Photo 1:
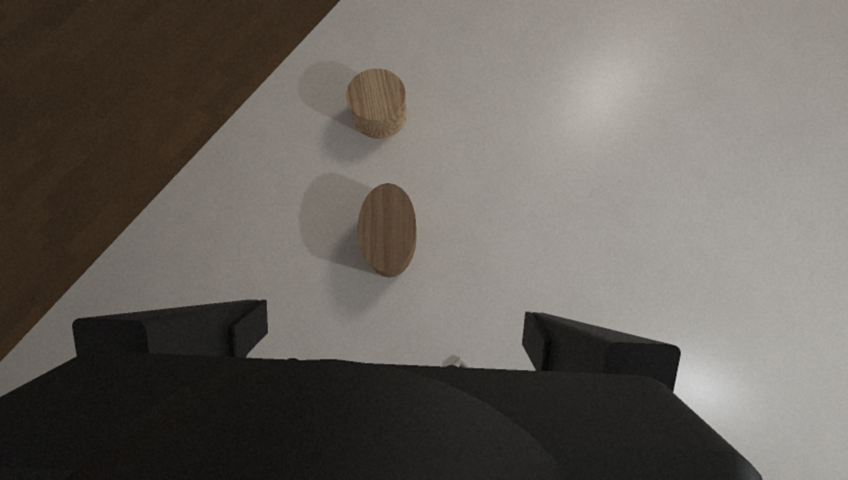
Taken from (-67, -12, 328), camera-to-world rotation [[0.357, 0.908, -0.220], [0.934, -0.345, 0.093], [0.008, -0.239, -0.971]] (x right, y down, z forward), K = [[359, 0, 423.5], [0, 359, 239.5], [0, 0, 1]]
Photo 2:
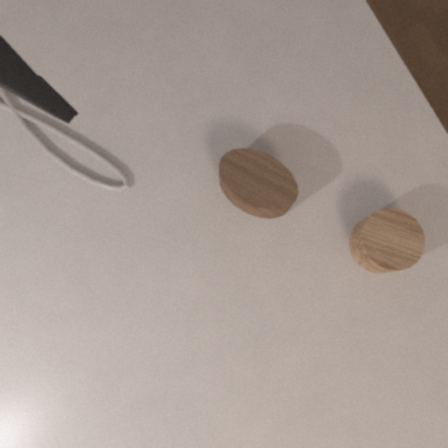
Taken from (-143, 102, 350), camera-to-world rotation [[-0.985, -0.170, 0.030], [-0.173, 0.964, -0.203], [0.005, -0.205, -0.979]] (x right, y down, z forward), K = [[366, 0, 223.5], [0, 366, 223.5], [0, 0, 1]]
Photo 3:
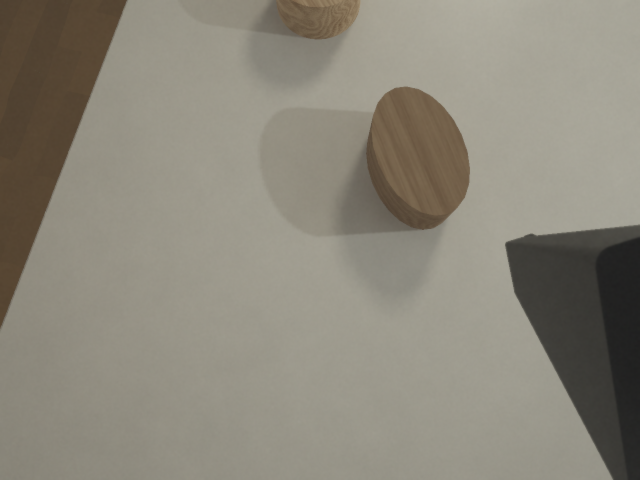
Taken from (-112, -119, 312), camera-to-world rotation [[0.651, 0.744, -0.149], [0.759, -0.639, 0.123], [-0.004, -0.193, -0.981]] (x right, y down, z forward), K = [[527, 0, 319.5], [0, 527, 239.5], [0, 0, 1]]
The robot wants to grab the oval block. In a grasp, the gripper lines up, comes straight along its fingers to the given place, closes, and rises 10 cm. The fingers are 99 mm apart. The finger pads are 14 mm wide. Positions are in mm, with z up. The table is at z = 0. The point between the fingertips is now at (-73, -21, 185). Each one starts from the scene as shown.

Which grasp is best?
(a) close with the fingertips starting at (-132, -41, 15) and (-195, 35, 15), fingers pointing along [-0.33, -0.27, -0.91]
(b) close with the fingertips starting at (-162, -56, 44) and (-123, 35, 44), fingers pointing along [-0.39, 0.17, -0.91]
(a)

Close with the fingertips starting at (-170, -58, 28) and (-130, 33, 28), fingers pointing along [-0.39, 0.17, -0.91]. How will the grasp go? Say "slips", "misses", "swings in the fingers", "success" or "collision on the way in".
success

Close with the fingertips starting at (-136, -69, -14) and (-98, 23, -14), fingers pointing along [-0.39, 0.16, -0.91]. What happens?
A finger hits the table on the way in.

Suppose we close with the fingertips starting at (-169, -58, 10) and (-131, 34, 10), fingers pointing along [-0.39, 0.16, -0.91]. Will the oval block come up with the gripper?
Yes

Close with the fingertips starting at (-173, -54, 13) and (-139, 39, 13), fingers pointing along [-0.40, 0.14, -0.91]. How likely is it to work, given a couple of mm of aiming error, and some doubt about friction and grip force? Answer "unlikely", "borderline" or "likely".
likely

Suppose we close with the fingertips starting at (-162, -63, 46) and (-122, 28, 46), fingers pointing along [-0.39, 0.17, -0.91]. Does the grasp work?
No.
